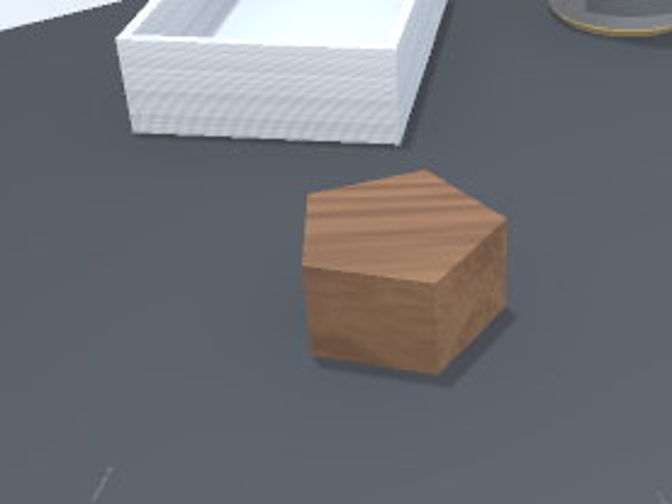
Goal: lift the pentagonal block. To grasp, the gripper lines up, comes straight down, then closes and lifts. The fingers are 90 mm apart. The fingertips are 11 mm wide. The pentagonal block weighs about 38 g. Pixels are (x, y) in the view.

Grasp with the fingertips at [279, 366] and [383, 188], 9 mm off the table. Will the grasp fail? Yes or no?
No
